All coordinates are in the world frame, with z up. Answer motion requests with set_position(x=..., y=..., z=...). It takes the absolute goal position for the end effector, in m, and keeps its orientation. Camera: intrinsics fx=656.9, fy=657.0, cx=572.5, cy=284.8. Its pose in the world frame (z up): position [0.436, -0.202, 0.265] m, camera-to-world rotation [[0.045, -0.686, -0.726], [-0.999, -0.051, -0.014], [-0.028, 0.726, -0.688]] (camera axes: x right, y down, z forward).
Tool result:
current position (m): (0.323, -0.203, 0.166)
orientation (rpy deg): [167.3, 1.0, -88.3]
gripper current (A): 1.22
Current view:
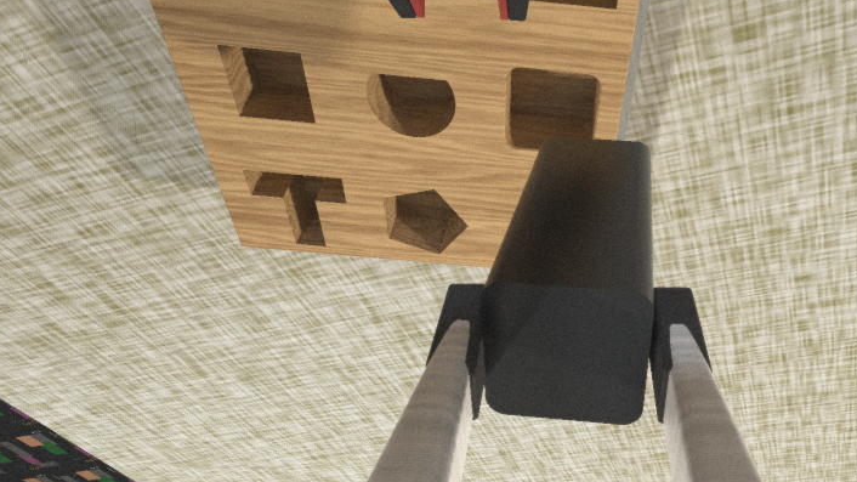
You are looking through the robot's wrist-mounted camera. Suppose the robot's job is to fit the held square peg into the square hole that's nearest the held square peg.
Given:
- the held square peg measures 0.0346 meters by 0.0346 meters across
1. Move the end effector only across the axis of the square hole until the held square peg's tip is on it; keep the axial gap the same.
set_position(x=0.314, y=-0.187, z=0.166)
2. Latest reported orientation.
[167.3, 1.0, -88.3]
